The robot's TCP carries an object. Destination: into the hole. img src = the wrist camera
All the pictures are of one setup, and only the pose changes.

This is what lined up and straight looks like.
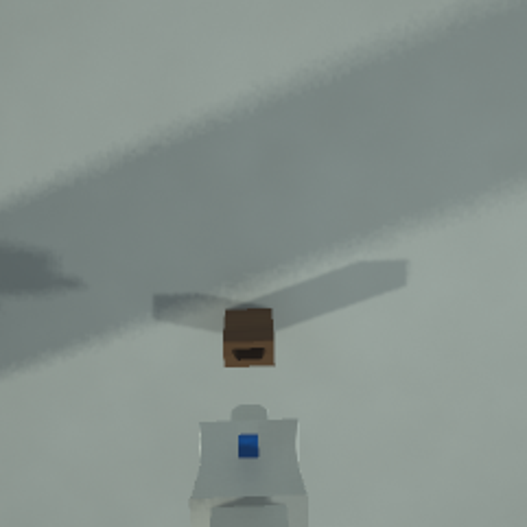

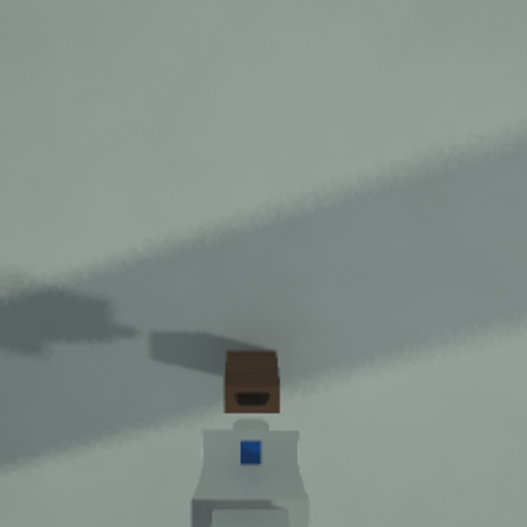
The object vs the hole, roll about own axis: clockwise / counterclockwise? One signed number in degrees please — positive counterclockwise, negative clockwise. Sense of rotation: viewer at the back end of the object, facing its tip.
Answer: 0
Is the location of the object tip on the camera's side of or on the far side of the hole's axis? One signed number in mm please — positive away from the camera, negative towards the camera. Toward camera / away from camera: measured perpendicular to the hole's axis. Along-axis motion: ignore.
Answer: 0.0
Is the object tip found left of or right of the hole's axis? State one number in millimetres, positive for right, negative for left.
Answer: -0.4
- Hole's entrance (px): (251, 399)
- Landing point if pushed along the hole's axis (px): (250, 399)

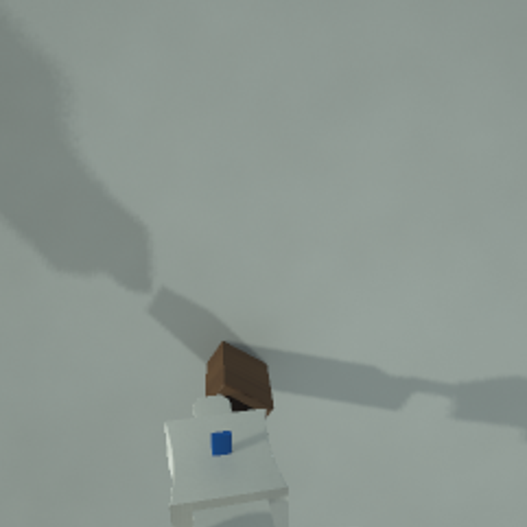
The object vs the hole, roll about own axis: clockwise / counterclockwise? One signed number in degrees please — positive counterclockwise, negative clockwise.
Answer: 34
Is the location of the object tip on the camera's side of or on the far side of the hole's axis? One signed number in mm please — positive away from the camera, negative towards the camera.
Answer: -4.9
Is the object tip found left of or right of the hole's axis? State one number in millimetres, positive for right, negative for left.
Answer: -7.5
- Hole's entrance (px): (240, 408)
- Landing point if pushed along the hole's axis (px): (210, 394)

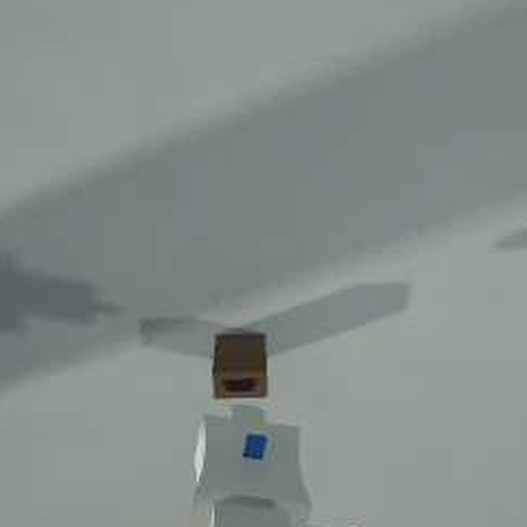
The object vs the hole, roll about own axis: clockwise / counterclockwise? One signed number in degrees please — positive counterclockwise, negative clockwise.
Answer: -12
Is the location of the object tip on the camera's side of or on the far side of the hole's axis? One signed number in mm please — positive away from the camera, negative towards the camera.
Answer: -3.1
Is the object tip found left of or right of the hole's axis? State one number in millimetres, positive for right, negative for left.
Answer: 2.0
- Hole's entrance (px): (240, 385)
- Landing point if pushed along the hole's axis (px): (247, 375)

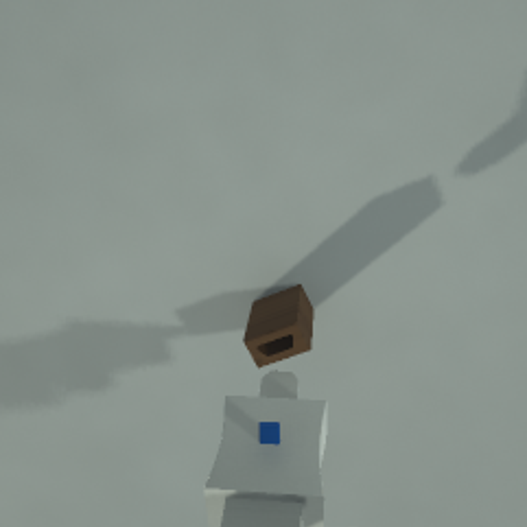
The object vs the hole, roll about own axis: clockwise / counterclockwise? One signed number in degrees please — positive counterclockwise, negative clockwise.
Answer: -24
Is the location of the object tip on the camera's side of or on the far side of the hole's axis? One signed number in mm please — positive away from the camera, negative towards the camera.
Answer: 3.0
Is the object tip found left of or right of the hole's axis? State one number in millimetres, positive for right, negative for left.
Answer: 2.1
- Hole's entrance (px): (276, 346)
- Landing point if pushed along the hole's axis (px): (283, 357)

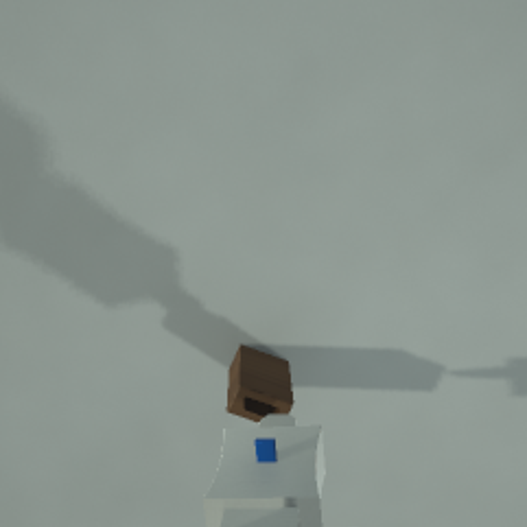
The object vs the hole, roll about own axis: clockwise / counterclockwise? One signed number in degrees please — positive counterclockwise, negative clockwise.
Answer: 28
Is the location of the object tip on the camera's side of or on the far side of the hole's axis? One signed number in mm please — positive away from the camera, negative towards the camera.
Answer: 0.7
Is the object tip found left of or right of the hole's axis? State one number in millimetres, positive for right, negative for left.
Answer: 4.8
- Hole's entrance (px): (260, 408)
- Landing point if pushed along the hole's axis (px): (278, 409)

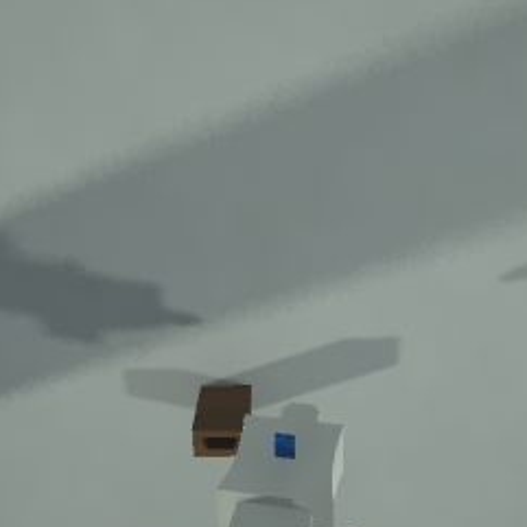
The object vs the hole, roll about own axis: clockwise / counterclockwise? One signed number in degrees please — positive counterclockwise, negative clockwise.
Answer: 0
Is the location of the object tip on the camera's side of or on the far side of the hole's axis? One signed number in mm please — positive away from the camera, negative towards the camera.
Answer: -17.8
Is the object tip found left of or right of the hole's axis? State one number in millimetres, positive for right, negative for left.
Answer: 21.0
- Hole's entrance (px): (220, 443)
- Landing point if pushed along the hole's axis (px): (301, 390)

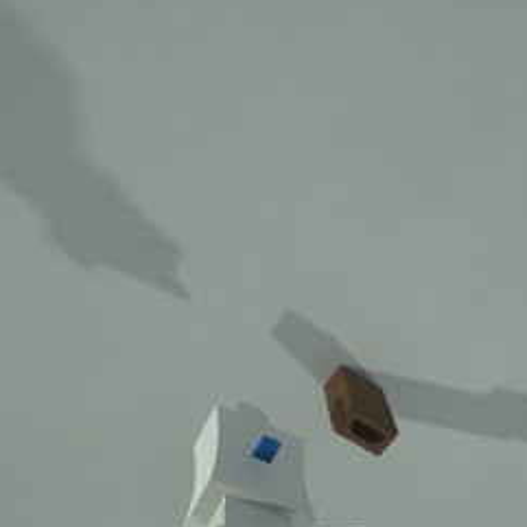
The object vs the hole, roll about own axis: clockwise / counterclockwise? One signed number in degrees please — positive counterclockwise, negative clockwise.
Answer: 8
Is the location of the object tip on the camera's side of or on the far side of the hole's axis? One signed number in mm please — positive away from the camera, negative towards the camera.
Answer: -14.3
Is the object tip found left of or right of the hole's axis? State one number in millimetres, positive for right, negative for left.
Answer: -28.7
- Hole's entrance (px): (366, 433)
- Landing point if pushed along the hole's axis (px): (249, 402)
